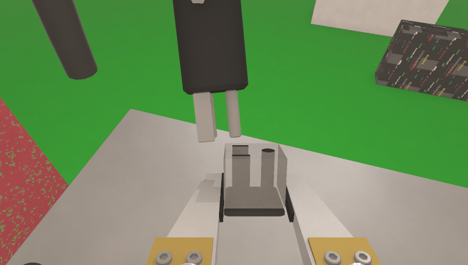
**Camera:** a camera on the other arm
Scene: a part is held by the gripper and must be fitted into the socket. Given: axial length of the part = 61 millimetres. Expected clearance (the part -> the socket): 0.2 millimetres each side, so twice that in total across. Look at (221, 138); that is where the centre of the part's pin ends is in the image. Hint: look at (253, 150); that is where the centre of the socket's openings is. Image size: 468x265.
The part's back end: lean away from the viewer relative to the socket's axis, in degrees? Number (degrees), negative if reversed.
7

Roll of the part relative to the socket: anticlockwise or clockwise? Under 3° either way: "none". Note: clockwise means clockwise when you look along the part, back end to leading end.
none

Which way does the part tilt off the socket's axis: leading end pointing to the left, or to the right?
right

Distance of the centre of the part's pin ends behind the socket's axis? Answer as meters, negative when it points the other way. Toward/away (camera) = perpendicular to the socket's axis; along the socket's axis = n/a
0.0016

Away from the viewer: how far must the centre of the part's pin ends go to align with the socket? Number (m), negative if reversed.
-0.0016

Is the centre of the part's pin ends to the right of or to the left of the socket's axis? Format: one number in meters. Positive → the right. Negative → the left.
-0.0130

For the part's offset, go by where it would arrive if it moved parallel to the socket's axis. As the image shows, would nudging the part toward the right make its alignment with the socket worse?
No
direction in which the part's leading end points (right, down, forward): [0.10, 0.99, 0.10]
